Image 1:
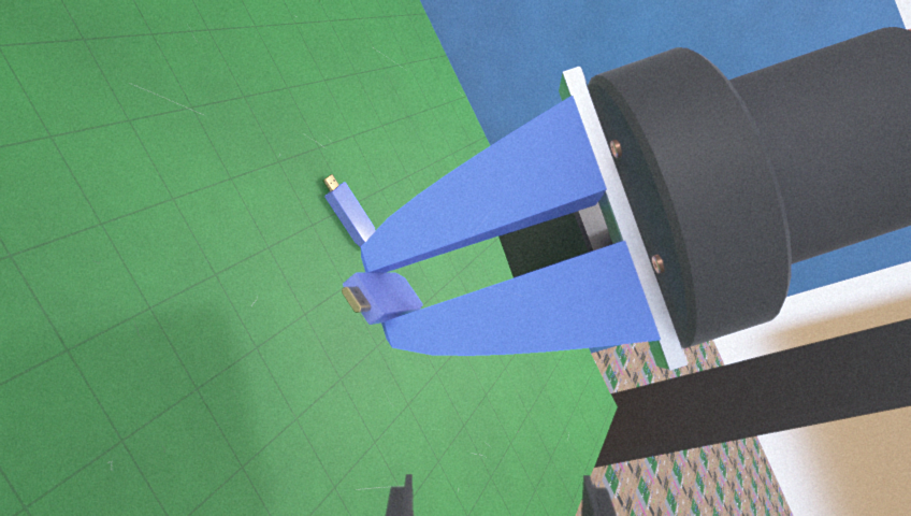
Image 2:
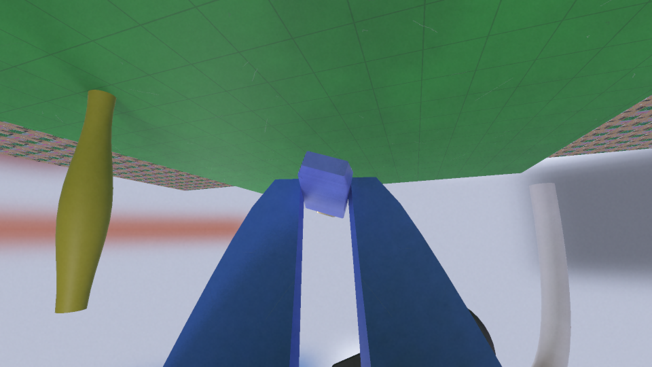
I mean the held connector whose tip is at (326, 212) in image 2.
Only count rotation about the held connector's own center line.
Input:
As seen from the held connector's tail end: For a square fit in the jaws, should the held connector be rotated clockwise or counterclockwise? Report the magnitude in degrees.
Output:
counterclockwise, 17.8 deg
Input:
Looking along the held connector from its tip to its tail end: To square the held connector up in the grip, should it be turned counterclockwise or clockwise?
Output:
clockwise
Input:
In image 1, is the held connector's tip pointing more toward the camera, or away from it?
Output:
toward
